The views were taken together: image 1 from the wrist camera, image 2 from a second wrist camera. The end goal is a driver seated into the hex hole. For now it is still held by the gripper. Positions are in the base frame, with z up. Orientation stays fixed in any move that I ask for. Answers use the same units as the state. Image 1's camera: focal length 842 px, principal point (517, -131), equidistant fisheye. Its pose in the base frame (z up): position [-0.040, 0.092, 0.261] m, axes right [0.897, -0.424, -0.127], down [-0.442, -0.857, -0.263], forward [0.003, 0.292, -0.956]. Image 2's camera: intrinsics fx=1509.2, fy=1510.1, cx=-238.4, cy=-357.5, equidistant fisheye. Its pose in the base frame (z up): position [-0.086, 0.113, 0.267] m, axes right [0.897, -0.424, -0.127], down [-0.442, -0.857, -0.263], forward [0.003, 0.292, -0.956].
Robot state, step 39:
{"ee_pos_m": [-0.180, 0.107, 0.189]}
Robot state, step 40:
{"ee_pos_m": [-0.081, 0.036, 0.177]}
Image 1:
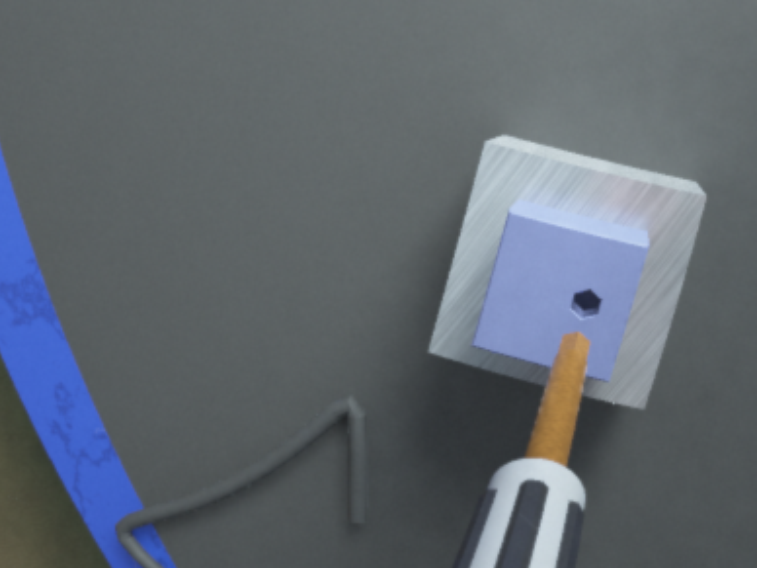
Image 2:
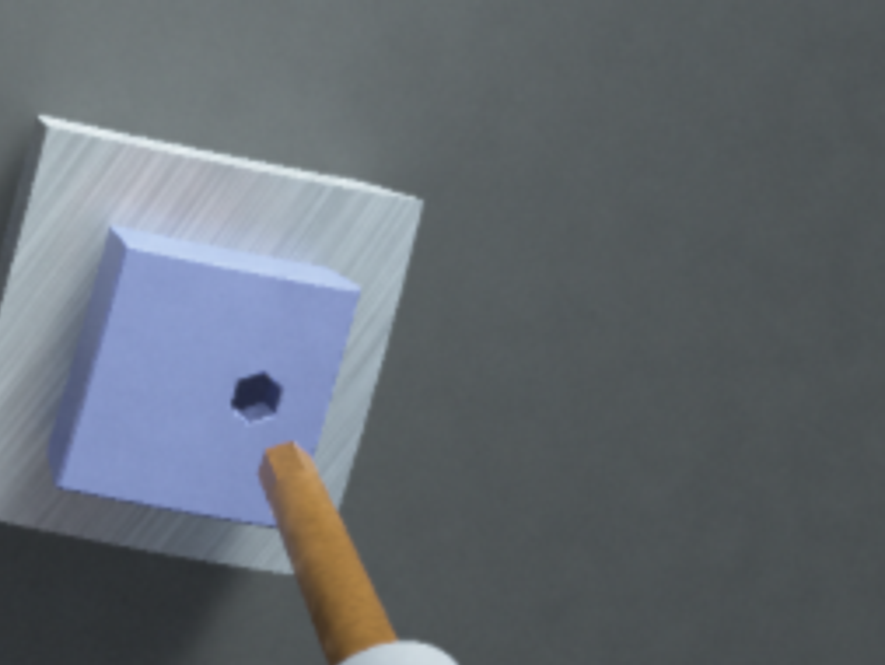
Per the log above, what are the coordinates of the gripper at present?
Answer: [-0.081, 0.036, 0.177]
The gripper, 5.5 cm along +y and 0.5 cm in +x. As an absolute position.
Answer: [-0.076, 0.091, 0.177]
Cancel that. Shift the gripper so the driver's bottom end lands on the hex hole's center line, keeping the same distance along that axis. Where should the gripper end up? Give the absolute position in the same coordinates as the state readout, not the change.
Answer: [-0.079, 0.038, 0.177]
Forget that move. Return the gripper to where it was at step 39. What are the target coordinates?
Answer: [-0.180, 0.107, 0.189]
